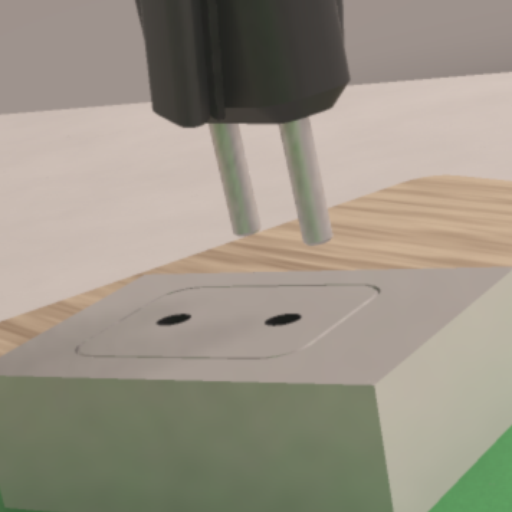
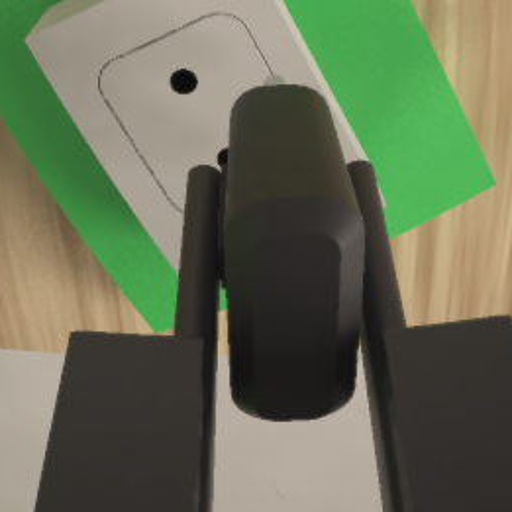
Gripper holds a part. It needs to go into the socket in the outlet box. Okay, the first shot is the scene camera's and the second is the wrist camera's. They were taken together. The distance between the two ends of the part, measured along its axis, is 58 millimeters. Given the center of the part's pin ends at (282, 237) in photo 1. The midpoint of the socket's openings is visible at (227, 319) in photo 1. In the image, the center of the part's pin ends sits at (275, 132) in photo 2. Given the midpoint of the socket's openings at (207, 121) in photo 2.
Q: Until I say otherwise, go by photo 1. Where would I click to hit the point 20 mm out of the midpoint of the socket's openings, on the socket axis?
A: (200, 183)
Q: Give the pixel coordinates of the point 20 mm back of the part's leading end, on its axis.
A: (252, 100)
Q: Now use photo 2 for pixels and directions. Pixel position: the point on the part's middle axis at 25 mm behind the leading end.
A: (282, 199)
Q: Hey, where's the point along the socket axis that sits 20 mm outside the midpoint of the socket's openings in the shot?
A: (205, 171)
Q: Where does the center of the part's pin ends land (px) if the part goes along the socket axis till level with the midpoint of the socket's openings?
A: (272, 113)
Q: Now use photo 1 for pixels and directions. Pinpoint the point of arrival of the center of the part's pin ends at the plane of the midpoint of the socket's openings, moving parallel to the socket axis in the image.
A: (291, 293)
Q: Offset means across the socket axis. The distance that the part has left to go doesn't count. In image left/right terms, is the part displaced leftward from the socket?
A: No
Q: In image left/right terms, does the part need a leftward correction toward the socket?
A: Yes
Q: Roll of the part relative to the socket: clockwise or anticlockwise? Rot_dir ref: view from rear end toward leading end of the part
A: Clockwise
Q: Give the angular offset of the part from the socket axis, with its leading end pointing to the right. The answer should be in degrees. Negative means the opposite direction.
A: 2
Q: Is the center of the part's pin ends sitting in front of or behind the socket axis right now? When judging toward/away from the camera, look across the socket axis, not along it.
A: Behind
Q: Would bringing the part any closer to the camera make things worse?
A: No
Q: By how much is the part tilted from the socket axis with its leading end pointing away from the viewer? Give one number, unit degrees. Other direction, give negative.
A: -1
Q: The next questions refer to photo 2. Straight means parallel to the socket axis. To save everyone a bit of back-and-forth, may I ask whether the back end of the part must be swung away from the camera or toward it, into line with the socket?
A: Away
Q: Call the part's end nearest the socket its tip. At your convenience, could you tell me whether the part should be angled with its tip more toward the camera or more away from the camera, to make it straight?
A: Toward
